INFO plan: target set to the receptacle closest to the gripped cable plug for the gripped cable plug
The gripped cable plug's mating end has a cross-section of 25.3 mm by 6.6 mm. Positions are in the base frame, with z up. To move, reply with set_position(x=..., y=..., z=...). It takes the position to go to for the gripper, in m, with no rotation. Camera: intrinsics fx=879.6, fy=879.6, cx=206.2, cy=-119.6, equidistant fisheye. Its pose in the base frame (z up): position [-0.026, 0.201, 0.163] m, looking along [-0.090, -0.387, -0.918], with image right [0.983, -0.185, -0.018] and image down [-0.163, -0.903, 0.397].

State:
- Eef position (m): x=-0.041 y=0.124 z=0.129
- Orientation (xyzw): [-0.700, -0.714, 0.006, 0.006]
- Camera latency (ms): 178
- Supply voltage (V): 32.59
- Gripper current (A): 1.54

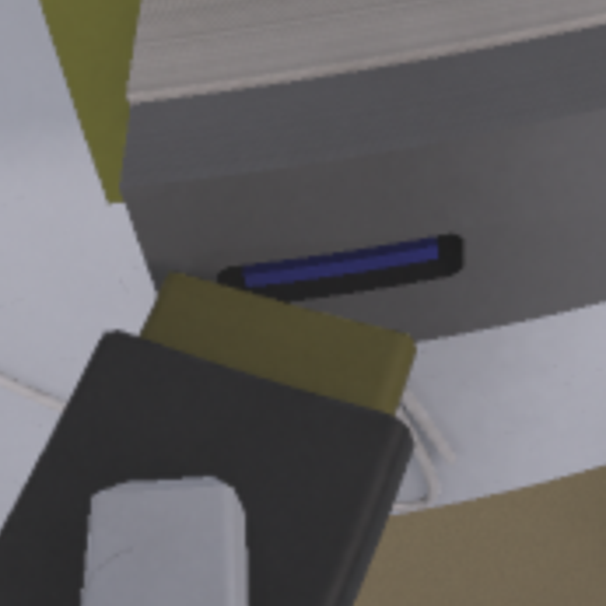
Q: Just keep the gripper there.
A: set_position(x=-0.041, y=0.124, z=0.129)
